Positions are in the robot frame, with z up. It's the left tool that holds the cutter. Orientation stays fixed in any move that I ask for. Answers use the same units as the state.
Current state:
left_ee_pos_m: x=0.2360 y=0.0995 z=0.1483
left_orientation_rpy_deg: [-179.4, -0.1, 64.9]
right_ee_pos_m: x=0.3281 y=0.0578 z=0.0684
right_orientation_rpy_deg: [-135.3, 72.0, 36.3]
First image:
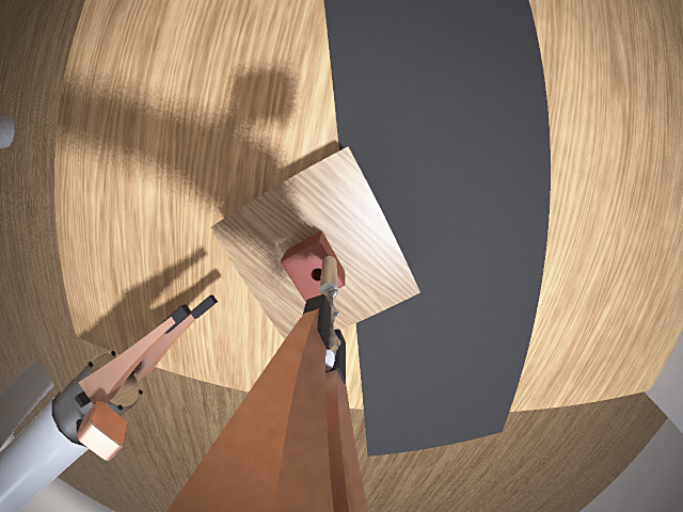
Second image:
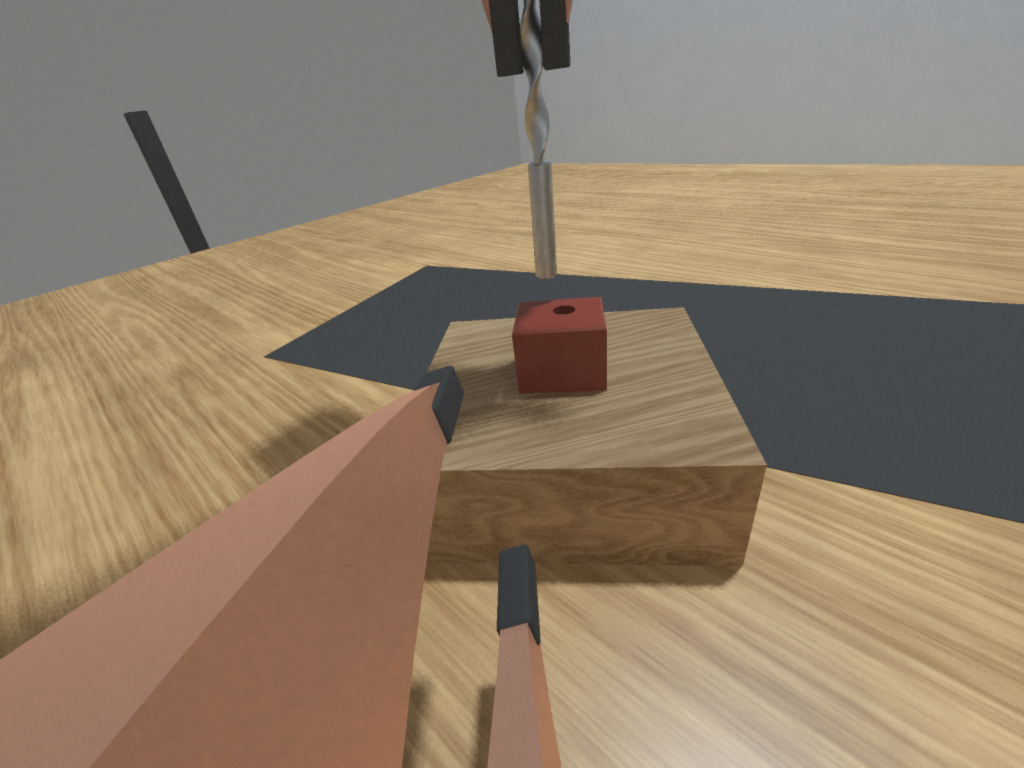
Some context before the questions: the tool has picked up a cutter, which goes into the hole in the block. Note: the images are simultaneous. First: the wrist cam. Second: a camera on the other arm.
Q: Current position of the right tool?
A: x=0.3281 y=0.0578 z=0.0684
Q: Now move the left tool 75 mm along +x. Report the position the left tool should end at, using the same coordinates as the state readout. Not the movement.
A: x=0.3110 y=0.0995 z=0.1483
